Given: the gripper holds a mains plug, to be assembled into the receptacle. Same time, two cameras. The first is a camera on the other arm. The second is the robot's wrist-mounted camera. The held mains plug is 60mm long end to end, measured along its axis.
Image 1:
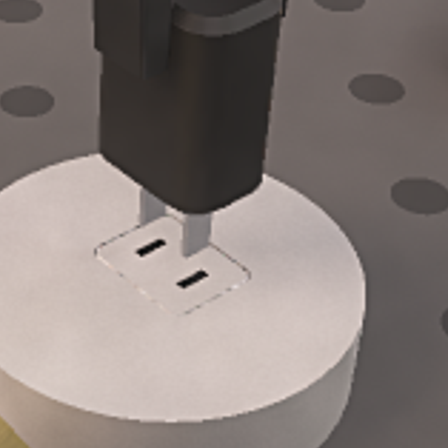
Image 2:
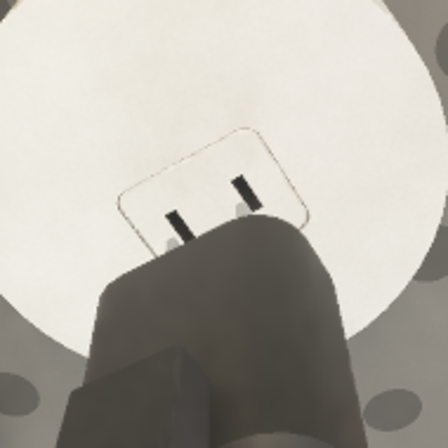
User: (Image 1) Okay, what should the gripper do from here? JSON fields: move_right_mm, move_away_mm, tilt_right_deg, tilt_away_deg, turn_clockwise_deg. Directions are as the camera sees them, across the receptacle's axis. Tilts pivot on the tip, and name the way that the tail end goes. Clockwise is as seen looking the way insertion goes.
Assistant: {"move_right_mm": 0.0, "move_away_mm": -0.2, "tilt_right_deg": 0, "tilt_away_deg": 0, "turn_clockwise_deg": 0}
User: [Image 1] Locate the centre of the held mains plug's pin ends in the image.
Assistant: (173, 236)
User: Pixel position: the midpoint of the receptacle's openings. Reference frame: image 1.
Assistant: (171, 263)
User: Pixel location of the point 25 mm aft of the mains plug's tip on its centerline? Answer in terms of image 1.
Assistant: (181, 134)
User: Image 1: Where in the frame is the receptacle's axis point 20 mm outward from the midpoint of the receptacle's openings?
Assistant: (177, 185)
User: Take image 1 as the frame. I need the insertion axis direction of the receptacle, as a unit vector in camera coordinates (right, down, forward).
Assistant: [0.01, 0.77, 0.63]
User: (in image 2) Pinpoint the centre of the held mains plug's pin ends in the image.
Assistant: (215, 234)
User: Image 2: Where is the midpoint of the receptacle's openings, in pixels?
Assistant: (213, 211)
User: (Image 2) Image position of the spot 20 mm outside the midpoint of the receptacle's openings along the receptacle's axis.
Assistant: (214, 282)
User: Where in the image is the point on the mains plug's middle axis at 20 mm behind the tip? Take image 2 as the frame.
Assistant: (215, 311)
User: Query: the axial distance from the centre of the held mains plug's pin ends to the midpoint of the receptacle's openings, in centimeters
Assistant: 0.70
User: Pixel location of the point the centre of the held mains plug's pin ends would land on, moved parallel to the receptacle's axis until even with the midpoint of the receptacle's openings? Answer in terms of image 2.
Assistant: (215, 211)
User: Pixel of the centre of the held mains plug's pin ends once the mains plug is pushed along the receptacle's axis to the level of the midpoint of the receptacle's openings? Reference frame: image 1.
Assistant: (171, 262)
